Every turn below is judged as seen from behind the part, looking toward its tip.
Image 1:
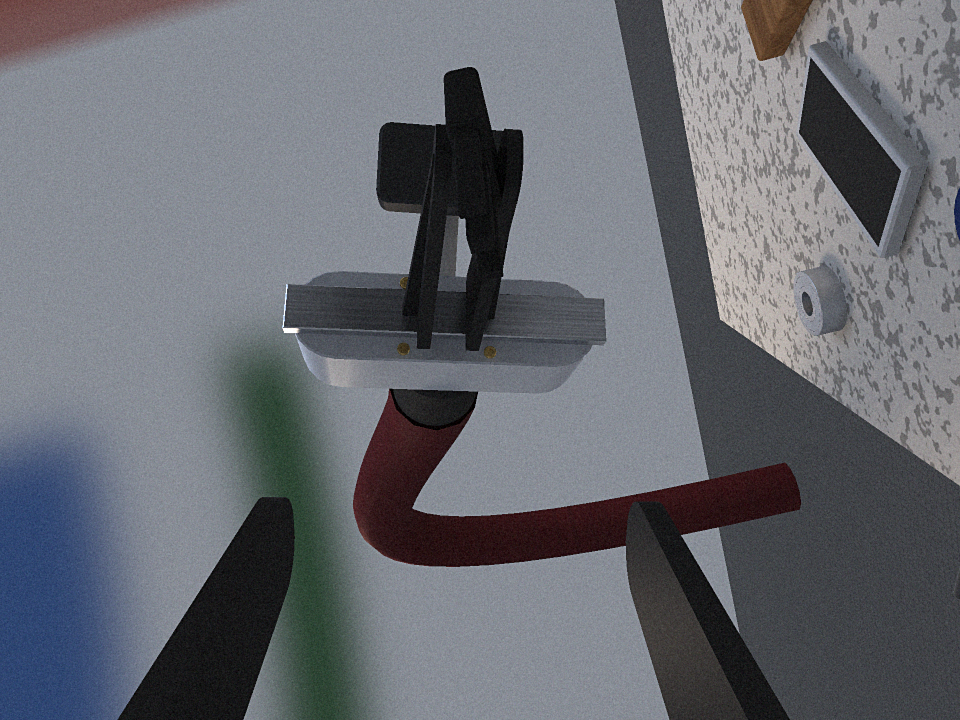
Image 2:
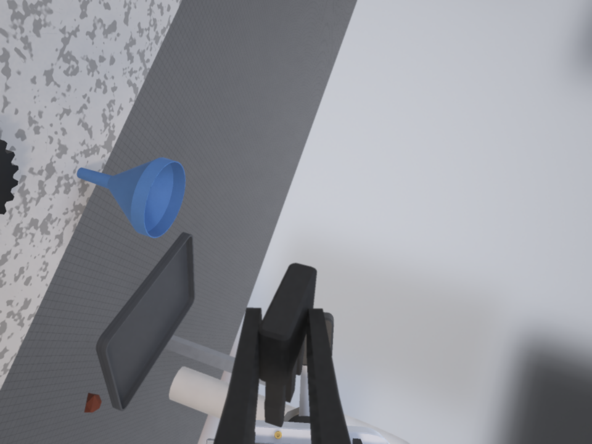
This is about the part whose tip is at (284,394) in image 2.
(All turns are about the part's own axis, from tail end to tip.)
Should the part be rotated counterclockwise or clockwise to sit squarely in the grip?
Counterclockwise
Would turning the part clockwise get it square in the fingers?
No
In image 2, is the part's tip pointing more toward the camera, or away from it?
Away
